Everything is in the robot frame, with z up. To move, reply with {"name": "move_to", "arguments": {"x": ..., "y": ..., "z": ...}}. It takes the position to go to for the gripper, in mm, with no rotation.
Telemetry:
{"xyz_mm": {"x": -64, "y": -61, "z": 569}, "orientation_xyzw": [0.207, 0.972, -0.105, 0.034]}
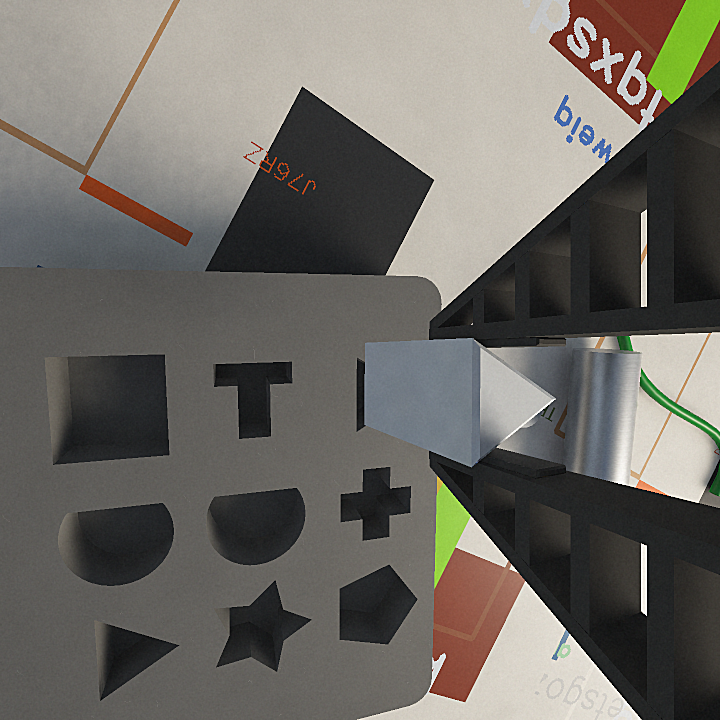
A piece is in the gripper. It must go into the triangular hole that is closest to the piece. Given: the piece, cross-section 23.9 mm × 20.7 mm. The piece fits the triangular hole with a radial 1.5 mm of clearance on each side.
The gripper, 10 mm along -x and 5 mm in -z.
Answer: {"name": "move_to", "arguments": {"x": -74, "y": -61, "z": 564}}
